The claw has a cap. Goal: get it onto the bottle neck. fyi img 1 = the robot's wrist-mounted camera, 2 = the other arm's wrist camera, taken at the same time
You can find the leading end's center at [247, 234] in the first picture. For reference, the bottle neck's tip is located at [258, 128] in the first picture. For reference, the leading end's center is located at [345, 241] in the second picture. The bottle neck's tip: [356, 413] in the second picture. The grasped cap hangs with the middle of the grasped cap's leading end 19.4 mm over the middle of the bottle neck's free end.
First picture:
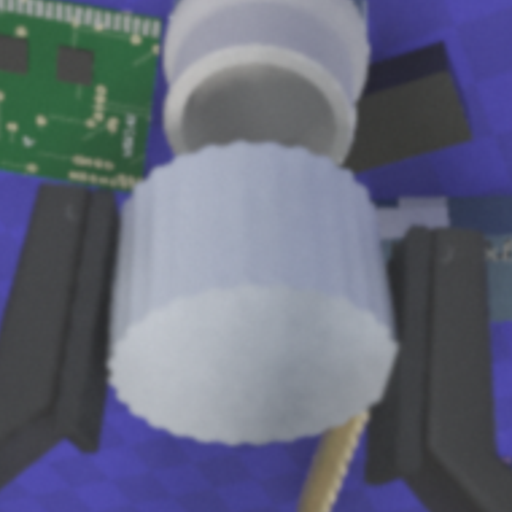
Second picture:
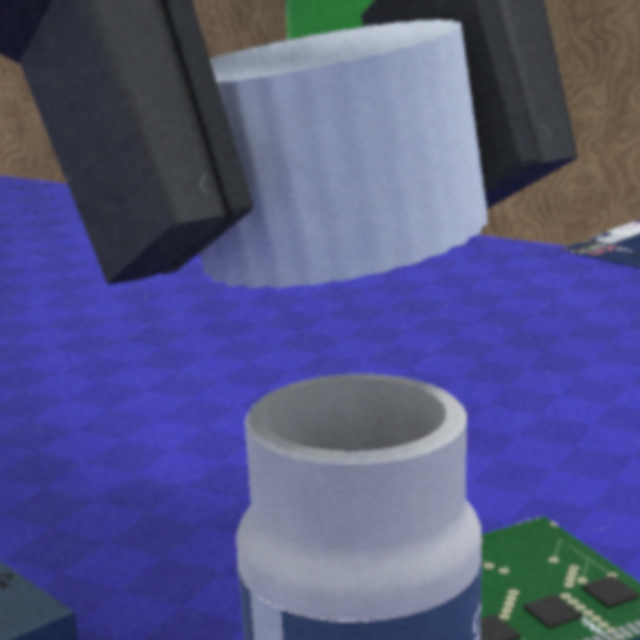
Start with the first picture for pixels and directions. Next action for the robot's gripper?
Tilt the cap's back end 6.7 degrees to the left and 6.4 degrees nearer to the camera, pivoting on its leading end. Shift the cap 1 mm nearer to the camera. Then slide it straight on.

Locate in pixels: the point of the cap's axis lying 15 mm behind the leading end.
[252, 340]

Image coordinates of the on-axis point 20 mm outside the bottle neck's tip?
[247, 231]

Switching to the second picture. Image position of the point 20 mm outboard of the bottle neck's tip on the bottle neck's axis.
[350, 237]

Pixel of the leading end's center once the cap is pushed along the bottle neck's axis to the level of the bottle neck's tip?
[350, 410]

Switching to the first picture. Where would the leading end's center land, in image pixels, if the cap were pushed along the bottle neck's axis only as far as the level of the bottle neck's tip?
[257, 135]
